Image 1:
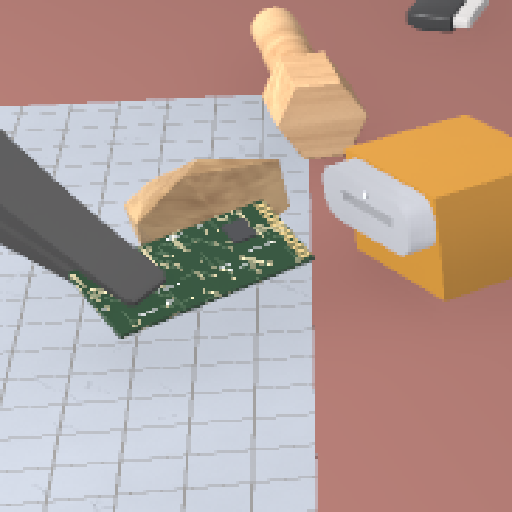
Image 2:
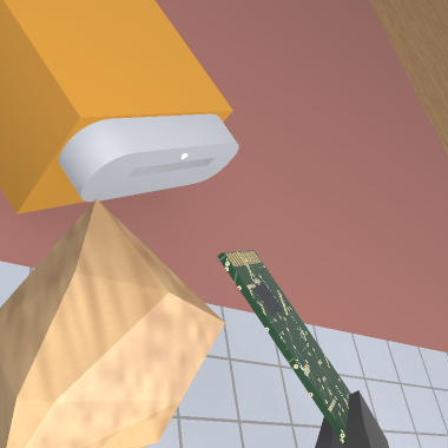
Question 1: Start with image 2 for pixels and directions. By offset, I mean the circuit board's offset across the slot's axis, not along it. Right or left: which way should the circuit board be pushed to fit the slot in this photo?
It should be pushed to the left.
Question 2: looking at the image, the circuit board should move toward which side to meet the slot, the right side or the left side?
the left side
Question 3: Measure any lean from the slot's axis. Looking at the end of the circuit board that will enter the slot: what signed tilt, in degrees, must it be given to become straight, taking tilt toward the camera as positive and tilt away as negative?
-4°
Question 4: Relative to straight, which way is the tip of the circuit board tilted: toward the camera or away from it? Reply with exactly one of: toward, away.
toward
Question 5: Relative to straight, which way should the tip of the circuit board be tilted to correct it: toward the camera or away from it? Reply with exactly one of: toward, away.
away
